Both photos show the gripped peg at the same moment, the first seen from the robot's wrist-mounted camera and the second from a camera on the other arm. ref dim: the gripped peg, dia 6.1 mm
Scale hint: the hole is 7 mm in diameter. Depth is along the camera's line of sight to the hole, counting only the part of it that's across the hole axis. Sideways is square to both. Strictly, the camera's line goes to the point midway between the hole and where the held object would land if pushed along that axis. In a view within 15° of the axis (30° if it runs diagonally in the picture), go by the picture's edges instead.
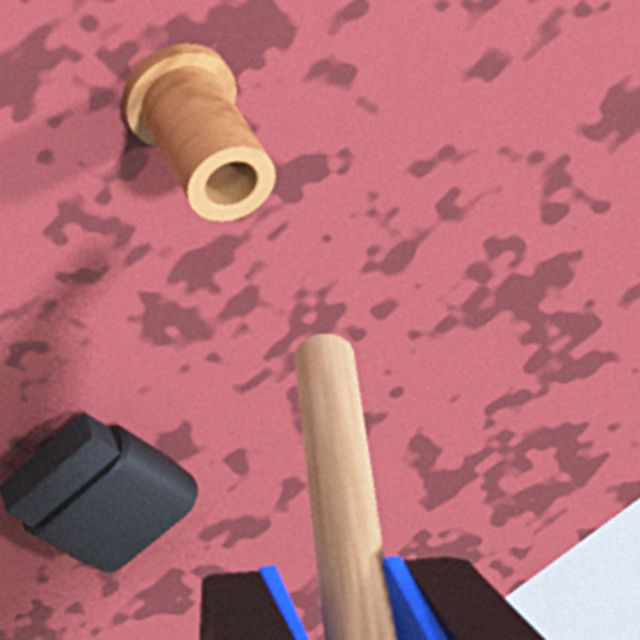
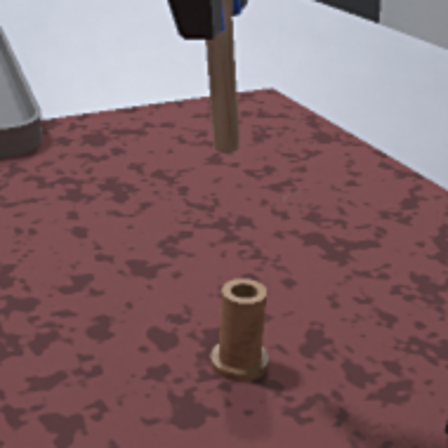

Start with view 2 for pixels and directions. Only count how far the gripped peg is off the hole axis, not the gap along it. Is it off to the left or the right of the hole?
left

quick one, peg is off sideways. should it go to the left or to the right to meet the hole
to the right

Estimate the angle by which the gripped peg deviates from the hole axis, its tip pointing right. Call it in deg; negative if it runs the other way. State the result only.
5

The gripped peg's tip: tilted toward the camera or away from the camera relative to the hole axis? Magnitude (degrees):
Away, 16 deg

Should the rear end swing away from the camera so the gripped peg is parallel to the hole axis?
Yes

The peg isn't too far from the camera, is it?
No, it isn't.

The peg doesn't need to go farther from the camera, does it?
Yes, it does.
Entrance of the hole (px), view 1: (231, 184)
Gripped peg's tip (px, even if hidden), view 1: (323, 352)
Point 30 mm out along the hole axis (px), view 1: (318, 328)
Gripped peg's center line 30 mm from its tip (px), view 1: (349, 554)
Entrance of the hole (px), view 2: (244, 290)
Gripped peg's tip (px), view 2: (227, 147)
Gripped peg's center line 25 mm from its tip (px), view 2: (220, 55)
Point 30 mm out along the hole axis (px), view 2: (252, 184)
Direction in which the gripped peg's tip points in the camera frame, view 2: [0.05, 0.75, 0.66]
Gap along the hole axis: 40 mm
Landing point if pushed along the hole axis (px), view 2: (219, 294)
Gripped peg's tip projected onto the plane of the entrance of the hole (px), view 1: (204, 152)
